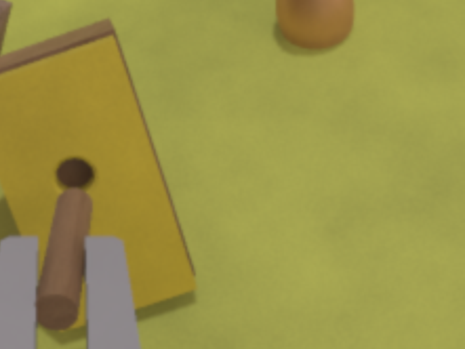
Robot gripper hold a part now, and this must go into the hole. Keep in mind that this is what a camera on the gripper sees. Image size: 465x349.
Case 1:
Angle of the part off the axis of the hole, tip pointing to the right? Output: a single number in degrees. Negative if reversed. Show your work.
Tip at (74, 204)
30 mm back along its center line: (59, 293)
If it were straight, that would be at (77, 272)
The difference has a component of 19.7 px to the left
At about 6.36 px/mm, that's 19.7 / 6.36 = 3.1 mm
Its back end leans asin(3.1 / 30) = 6° that way, so its tip points to the right
Answer: 6
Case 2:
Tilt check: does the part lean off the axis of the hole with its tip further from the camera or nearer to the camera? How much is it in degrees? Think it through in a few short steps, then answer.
If it were straight, the part would be seen about 21° from end-on
It's seen about 29° from end-on
Its back end leans 29 - 21 = 8° further from the camera, so its tip points nearer to the camera
Answer: nearer, 8°
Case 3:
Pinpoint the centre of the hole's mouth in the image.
(74, 177)
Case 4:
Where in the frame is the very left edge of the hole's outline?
(55, 178)
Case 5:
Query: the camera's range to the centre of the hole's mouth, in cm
16.8 cm
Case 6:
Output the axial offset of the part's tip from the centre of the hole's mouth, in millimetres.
16.6 mm
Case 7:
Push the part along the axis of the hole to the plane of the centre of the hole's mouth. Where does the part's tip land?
(73, 176)
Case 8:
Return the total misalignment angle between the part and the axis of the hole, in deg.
9°
